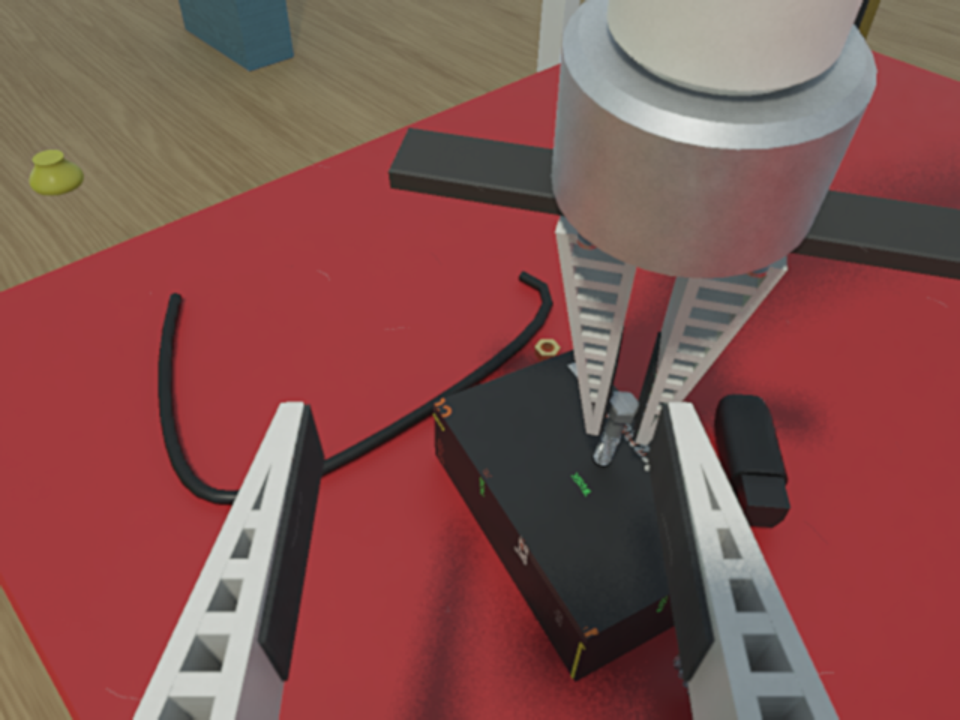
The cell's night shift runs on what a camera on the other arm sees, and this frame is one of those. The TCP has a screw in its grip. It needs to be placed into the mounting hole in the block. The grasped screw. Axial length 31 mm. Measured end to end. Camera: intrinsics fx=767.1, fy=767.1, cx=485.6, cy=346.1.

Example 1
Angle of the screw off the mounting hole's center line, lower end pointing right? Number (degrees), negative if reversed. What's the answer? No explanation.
-5
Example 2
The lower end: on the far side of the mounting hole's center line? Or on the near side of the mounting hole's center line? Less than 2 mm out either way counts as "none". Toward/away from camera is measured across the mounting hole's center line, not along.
none
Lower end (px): (602, 458)
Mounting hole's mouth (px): (602, 459)
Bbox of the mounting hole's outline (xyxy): [592, 451, 611, 466]
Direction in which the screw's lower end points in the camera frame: [-0.11, 0.67, 0.73]
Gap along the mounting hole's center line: 0.4 mm
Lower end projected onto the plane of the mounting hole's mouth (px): (602, 459)
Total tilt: 6°
